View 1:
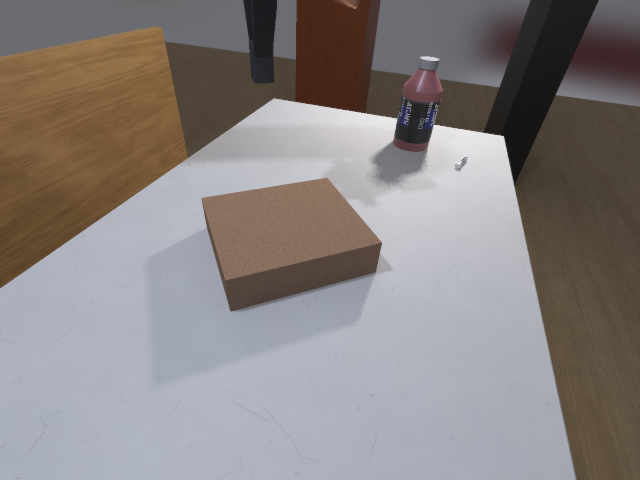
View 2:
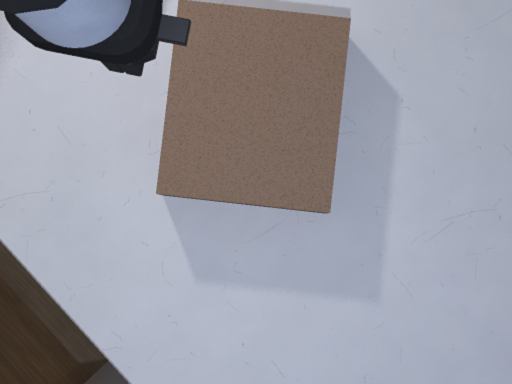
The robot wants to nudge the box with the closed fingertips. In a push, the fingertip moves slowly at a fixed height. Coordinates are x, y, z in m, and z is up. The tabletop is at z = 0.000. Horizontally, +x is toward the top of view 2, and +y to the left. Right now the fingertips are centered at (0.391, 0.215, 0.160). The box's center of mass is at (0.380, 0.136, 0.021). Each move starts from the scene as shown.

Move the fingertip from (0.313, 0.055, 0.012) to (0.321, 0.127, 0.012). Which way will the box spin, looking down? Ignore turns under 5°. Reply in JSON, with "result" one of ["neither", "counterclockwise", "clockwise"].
{"result": "clockwise"}

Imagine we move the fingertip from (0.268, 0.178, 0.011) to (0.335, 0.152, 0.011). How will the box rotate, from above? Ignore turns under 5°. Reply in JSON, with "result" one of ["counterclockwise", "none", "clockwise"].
{"result": "none"}

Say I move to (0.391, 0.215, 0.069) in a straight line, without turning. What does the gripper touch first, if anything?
Nothing

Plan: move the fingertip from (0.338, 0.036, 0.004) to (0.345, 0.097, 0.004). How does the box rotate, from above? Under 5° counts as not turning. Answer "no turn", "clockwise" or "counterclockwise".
clockwise

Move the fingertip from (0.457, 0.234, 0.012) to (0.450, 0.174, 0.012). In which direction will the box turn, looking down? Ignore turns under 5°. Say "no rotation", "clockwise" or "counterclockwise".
clockwise

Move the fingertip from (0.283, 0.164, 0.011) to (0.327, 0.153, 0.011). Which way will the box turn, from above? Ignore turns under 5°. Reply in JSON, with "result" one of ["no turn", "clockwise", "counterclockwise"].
{"result": "no turn"}

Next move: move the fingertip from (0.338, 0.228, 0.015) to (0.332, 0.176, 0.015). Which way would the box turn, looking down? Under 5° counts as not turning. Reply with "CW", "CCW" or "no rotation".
CCW

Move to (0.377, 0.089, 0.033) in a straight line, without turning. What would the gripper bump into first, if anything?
The box

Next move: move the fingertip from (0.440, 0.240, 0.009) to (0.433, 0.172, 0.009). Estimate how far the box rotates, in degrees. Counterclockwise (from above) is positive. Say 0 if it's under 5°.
-15

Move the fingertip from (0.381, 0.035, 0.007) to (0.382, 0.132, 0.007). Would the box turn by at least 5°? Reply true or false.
false
